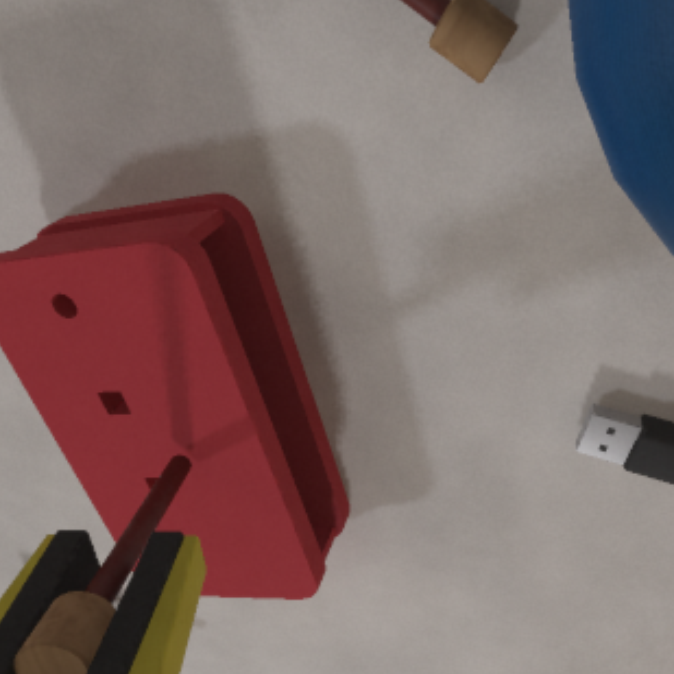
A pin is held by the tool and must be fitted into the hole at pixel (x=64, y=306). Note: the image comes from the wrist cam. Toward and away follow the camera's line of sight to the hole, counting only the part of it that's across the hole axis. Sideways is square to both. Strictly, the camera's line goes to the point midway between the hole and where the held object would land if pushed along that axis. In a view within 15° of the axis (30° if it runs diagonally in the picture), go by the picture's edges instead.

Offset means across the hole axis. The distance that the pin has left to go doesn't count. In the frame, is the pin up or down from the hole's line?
It's down from the line in the frame.
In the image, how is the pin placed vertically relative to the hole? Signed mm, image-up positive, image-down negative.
-41 mm
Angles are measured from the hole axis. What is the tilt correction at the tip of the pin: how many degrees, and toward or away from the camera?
17° toward the camera
